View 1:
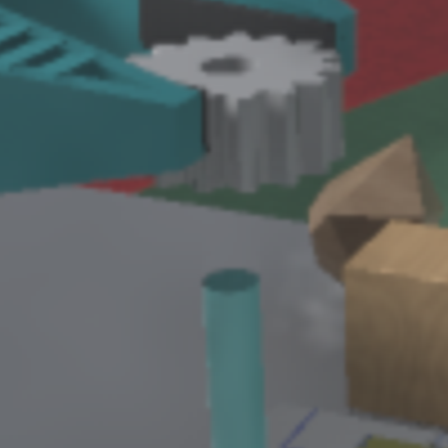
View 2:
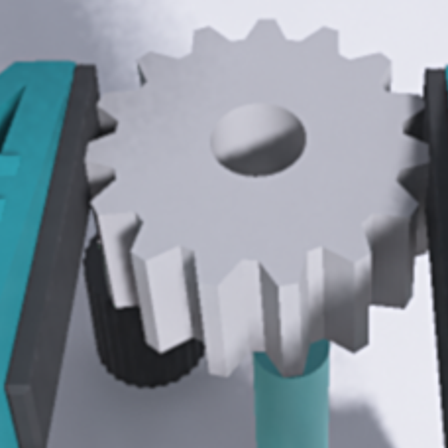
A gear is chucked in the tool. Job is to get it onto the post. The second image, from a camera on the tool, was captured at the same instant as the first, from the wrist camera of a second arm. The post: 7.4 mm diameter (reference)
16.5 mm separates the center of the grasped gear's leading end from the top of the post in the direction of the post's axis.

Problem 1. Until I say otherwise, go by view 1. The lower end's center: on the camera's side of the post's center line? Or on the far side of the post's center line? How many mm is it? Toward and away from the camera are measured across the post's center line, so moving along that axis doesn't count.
2 mm to the far side
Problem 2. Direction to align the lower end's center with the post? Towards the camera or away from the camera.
towards
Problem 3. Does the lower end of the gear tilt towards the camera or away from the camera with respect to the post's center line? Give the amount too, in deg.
1.8° towards
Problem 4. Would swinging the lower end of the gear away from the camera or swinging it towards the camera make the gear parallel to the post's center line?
away
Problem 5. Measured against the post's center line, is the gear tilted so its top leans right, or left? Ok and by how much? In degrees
0.2° left
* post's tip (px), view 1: (231, 280)
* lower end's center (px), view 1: (234, 155)
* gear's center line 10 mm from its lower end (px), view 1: (230, 79)
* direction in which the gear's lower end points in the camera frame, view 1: [0.04, 0.92, 0.38]
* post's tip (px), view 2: (291, 343)
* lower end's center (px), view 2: (264, 231)
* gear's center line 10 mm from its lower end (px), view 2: (259, 153)
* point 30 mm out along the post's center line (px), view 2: (290, 120)
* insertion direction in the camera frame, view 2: [0.00, 0.78, 0.63]
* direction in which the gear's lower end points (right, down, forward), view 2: [0.02, 0.76, 0.64]
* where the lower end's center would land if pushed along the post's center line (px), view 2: (267, 344)
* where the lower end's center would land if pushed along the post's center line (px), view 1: (239, 273)
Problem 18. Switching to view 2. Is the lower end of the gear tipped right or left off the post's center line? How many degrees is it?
1.5° right
